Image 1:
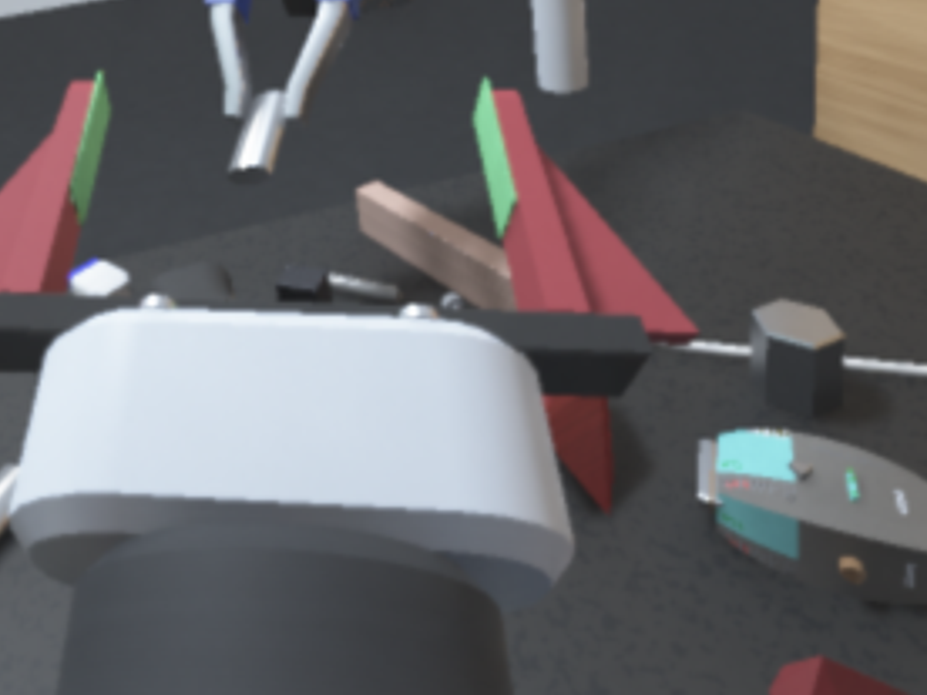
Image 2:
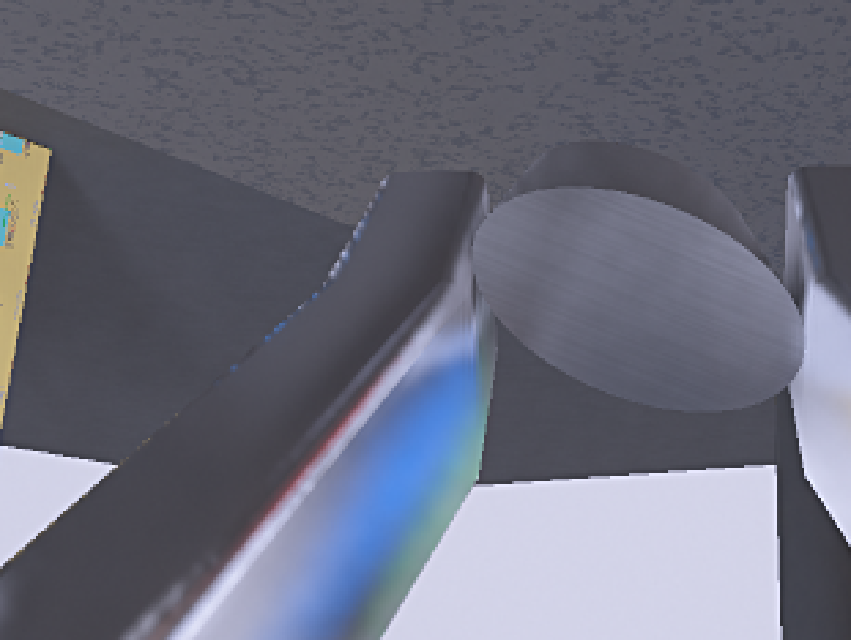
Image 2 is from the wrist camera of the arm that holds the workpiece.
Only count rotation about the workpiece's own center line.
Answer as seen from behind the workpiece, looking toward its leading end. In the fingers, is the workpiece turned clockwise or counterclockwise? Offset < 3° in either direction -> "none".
Clockwise
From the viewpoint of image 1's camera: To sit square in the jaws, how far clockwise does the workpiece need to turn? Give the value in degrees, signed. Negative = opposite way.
23
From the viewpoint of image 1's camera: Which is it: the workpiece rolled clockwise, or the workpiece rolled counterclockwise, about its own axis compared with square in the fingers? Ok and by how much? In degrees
23° counterclockwise
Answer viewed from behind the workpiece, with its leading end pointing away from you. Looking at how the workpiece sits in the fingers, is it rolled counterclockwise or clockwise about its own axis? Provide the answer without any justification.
Clockwise
